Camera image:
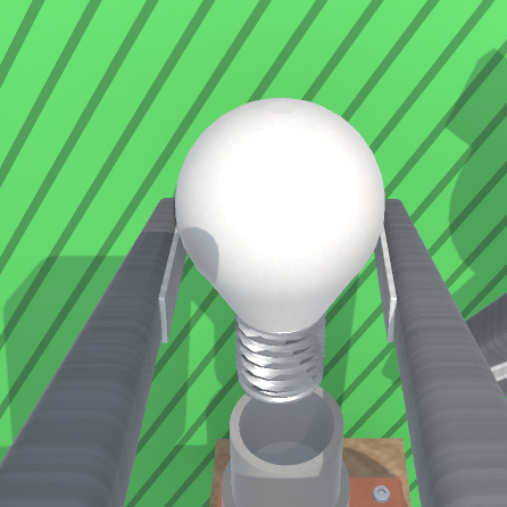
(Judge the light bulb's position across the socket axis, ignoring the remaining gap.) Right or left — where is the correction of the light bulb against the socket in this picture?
Right
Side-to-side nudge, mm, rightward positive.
1.3 mm
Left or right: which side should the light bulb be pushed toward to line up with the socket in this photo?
right
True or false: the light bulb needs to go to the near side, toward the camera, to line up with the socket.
True
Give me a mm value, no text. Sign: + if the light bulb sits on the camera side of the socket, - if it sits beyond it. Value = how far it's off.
-5.5
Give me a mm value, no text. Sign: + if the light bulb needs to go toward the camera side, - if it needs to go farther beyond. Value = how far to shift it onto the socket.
5.5
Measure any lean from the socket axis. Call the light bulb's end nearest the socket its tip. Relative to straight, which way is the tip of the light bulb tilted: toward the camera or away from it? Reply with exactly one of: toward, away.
toward
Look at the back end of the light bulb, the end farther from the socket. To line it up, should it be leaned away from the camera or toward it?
Toward it
